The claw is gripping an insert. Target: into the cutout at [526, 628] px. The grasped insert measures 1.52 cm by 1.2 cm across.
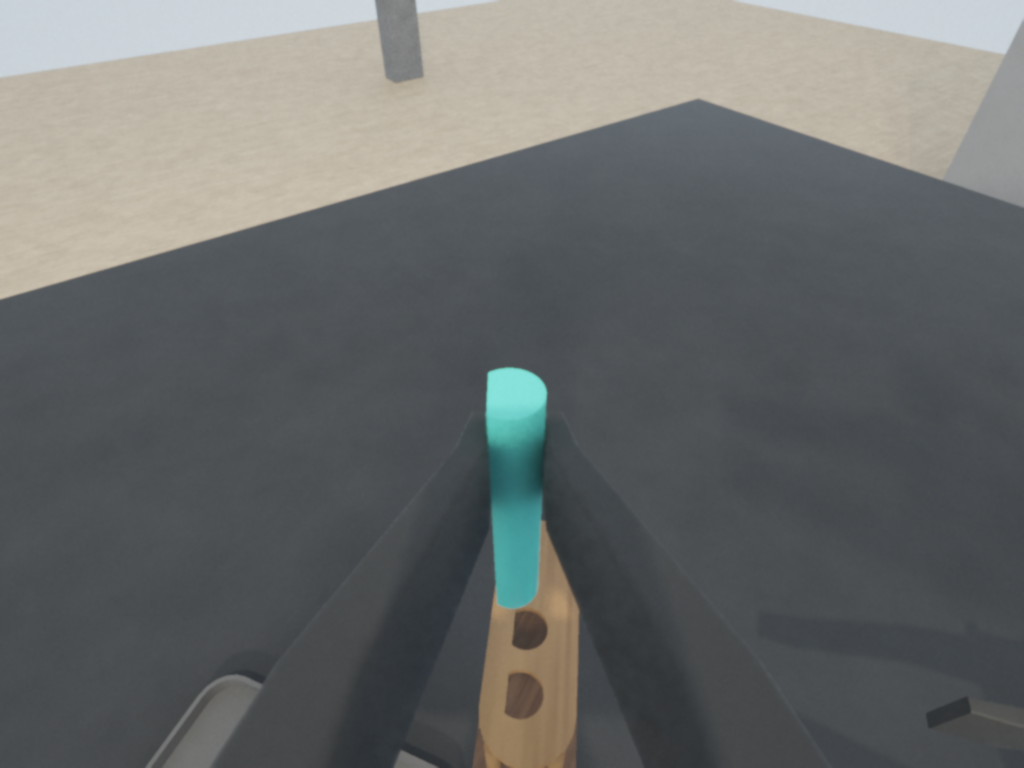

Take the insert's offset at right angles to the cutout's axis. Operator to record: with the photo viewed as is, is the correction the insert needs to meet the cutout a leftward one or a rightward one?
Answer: Rightward

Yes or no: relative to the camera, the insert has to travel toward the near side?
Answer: No

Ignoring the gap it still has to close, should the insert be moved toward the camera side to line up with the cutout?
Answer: No

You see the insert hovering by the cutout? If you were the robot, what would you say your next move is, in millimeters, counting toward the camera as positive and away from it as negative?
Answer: -7.5 mm

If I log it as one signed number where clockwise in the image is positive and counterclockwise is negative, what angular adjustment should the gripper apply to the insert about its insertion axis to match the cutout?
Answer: 6°

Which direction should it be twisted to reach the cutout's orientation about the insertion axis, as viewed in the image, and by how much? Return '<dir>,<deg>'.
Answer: clockwise,6

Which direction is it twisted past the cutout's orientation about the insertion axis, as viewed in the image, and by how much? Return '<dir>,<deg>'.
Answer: counterclockwise,6
